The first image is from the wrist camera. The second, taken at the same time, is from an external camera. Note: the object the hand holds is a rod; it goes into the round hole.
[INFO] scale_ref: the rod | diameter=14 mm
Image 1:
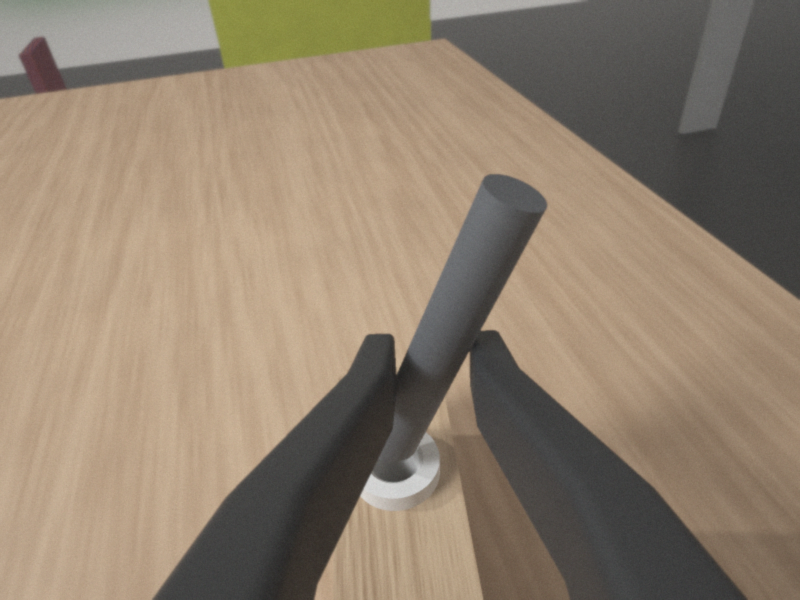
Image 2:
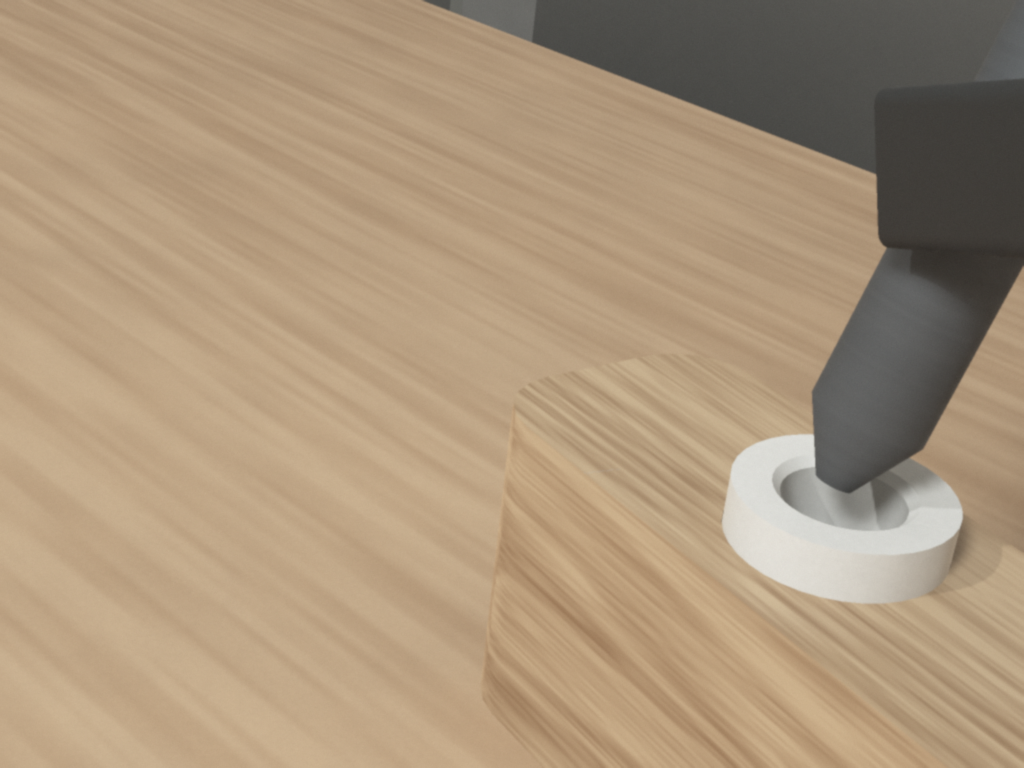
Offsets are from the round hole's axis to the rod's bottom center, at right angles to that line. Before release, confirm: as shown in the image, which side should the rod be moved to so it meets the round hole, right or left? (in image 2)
Right
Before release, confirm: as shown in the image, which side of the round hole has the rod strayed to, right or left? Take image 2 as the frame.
Left
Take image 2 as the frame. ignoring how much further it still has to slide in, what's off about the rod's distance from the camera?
it's too close
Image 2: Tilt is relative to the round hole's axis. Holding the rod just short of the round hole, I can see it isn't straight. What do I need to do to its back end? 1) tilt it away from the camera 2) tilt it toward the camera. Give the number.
2
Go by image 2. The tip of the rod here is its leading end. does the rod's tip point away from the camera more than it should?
no
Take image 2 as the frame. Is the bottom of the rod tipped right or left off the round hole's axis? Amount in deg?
left, 15°
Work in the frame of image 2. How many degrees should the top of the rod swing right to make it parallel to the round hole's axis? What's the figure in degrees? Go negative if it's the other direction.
-15
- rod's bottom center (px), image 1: (385, 456)
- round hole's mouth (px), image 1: (395, 458)
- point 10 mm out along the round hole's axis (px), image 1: (392, 437)
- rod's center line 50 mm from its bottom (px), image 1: (442, 340)
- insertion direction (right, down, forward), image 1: [0.05, 0.78, 0.63]
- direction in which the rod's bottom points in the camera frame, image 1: [-0.30, 0.74, 0.61]
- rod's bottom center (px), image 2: (833, 482)
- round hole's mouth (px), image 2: (845, 491)
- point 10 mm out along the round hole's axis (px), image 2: (862, 415)
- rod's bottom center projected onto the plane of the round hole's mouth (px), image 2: (830, 496)
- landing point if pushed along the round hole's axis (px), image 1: (386, 460)
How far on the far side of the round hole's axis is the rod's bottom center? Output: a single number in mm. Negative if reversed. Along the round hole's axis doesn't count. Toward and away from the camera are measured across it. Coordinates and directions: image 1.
-0.2
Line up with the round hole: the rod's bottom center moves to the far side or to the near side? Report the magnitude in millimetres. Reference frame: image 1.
far side, 0.2 mm
